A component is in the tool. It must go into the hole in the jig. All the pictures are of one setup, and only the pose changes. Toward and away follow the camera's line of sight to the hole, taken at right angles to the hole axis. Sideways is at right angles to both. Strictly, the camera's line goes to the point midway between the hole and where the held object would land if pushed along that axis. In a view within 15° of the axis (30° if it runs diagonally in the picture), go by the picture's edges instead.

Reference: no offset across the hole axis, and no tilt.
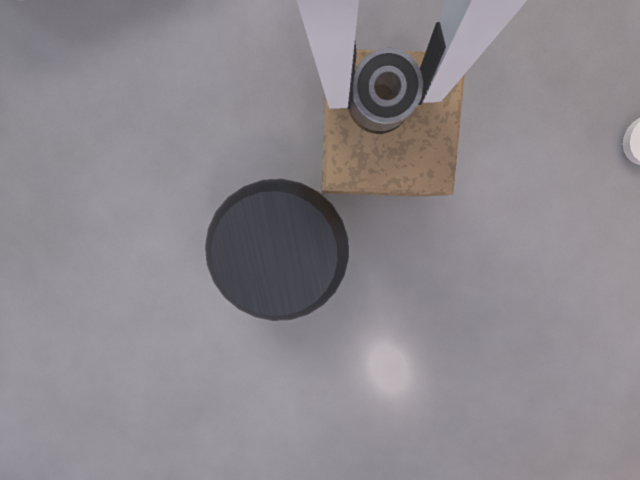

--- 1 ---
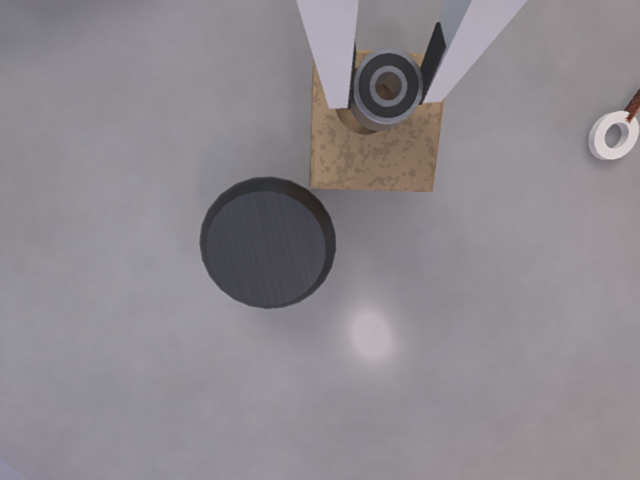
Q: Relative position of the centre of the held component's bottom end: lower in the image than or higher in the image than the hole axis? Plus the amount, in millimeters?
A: 0.3 mm lower
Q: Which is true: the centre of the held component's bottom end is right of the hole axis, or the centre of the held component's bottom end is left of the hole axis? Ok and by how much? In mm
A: 3.9 mm right
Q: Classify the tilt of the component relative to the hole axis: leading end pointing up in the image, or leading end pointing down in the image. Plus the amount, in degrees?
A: 5° down
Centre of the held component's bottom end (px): (380,97)

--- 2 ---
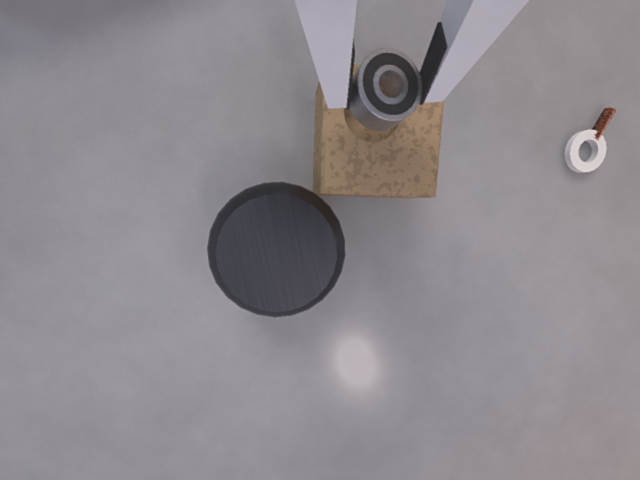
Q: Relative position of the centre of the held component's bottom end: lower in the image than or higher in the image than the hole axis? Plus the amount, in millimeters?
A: 0.6 mm higher
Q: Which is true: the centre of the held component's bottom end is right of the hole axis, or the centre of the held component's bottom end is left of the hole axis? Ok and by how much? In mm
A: 2.3 mm left
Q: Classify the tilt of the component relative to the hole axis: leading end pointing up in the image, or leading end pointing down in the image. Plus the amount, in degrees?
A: 6° down
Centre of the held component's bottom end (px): (377,98)

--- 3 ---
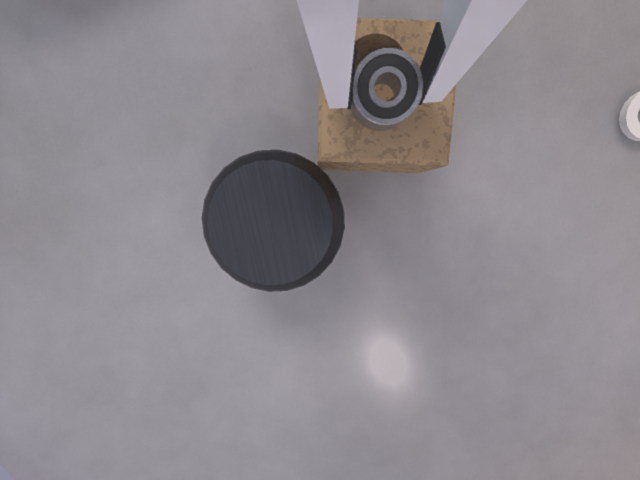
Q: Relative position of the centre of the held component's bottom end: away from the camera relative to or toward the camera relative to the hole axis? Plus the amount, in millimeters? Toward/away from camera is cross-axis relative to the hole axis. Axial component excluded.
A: 9.5 mm toward
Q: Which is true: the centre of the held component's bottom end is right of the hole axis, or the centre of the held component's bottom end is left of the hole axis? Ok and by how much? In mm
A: 6.7 mm right
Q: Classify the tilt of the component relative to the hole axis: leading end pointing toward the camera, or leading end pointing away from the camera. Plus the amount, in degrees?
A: 1° away
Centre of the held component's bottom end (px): (381,97)

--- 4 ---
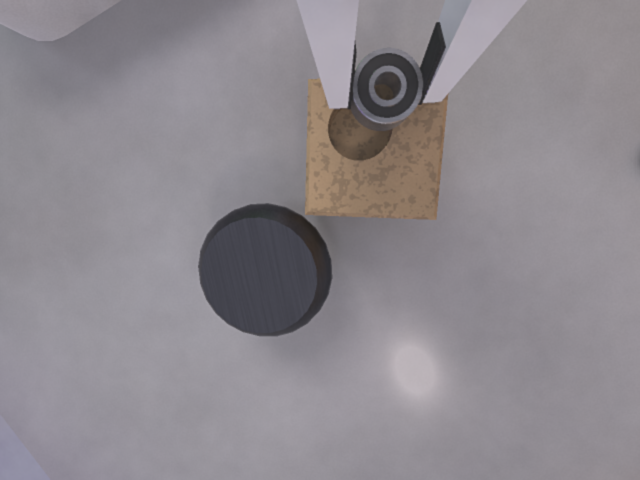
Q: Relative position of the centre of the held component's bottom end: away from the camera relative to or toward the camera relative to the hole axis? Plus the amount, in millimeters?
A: 11.3 mm away
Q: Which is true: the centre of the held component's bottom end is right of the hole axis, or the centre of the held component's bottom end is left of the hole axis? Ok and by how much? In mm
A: 5.2 mm right
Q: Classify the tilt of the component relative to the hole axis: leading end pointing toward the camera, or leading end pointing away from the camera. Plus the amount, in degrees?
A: 2° toward
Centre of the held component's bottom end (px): (381,97)

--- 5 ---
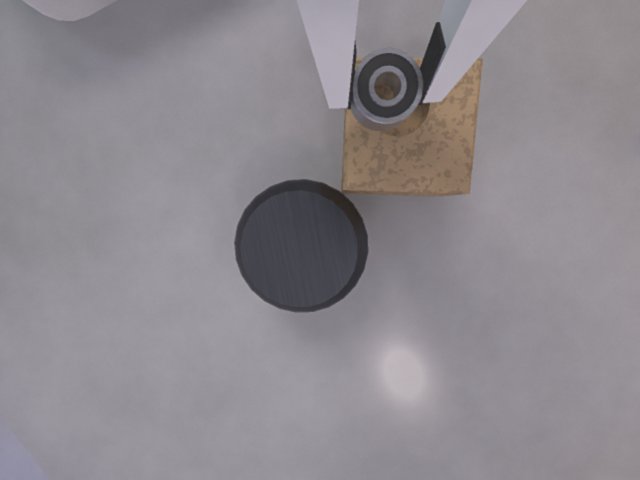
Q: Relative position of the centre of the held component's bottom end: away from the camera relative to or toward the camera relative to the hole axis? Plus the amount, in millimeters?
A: 4.5 mm toward
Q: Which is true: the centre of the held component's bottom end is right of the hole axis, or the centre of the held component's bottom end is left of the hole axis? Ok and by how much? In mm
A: 7.2 mm left
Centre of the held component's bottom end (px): (381,97)

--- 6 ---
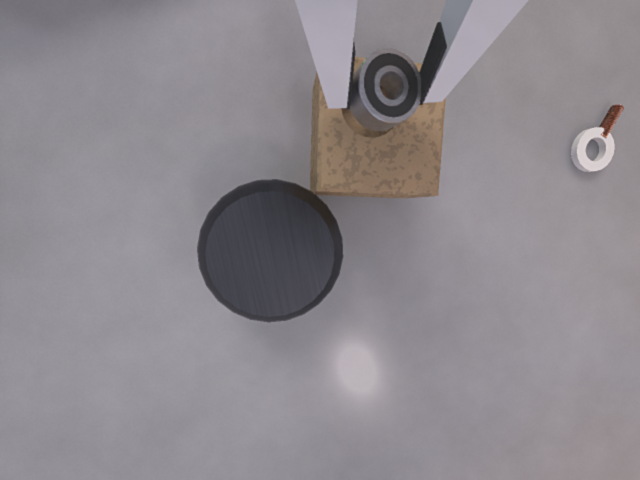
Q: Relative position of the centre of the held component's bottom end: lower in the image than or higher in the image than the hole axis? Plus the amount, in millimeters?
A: 0.1 mm lower
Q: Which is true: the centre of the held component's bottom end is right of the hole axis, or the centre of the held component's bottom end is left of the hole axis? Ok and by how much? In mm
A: 0.3 mm left
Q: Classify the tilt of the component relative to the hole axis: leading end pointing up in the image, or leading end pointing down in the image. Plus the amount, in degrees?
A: 1° down
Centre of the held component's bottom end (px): (377,97)

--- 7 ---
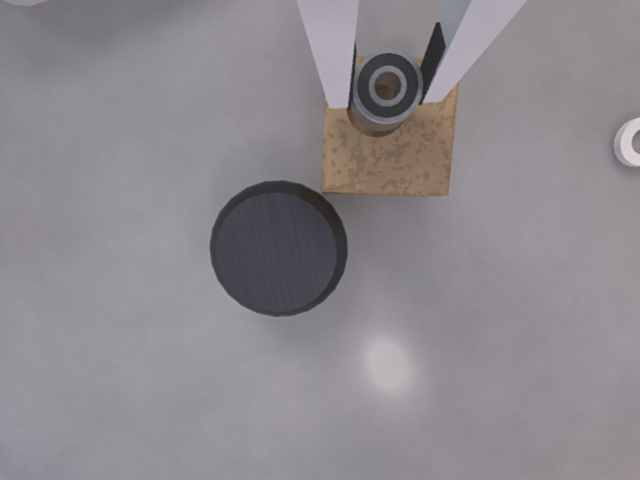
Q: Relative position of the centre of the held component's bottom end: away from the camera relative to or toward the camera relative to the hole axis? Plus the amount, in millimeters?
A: 0.3 mm away
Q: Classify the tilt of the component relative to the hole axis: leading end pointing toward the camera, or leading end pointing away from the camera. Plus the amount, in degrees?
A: 0°
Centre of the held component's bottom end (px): (381,97)
